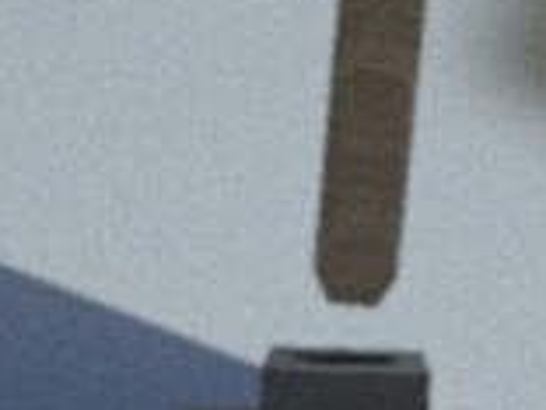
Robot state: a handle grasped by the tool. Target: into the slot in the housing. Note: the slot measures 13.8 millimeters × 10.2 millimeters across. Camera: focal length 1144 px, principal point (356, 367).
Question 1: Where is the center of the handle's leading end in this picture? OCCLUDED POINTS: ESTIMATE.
(352, 304)
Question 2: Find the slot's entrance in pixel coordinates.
(346, 358)
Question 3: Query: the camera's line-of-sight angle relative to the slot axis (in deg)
80
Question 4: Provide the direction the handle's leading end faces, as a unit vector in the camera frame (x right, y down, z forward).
[-0.10, 0.98, 0.18]
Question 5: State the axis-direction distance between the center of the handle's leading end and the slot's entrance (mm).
6.7
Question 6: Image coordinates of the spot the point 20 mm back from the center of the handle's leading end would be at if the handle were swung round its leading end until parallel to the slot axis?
(357, 146)
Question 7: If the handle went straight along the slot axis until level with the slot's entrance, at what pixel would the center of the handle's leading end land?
(350, 355)
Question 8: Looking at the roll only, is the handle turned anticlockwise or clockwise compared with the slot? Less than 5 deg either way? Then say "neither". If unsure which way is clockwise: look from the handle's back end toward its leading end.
anticlockwise
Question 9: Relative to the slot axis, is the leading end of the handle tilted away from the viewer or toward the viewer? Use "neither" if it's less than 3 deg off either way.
neither
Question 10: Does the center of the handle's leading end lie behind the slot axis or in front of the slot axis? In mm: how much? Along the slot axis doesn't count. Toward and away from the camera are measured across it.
Hard to tell from this view: probably between 1.0 mm in front and 10.0 mm behind. A closer look or another angle would help.
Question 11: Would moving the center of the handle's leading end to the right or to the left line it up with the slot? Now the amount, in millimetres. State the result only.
0.5 mm left
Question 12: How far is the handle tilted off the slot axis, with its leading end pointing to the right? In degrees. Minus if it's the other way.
-4
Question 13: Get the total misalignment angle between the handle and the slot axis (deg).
4
